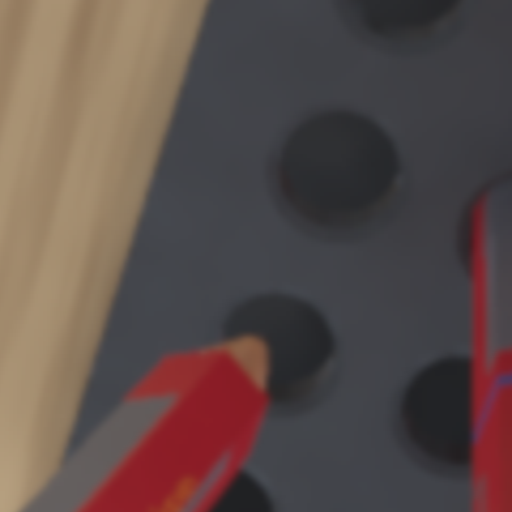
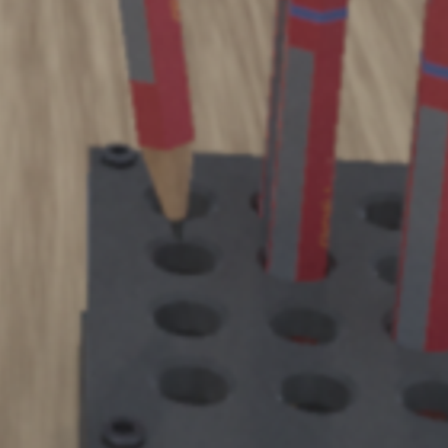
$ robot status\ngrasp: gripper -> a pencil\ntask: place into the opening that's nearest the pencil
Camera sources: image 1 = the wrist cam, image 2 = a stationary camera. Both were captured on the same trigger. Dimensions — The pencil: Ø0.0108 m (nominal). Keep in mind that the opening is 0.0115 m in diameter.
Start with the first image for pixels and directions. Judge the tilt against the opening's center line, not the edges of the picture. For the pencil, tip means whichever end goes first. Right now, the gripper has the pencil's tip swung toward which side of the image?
Right
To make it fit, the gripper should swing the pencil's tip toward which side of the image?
Left
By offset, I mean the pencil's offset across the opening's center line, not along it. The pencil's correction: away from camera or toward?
Away from the camera.
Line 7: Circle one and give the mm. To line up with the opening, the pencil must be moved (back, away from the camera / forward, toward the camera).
Back, away from the camera, 5 mm
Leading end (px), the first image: [263, 339]
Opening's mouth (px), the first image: [275, 352]
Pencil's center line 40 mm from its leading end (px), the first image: [136, 489]
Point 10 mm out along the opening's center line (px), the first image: [267, 390]
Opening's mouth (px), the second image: [188, 314]
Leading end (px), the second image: [179, 239]
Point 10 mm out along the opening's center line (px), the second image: [192, 261]
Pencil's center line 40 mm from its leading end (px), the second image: [151, 20]
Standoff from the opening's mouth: 11 mm
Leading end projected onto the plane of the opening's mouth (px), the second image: [175, 297]
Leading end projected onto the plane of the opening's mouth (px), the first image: [272, 300]
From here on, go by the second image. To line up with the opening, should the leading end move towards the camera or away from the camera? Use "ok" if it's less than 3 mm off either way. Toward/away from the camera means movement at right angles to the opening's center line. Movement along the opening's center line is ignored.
Towards
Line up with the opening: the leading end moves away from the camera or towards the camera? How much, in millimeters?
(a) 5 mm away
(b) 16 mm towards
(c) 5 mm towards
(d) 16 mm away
c
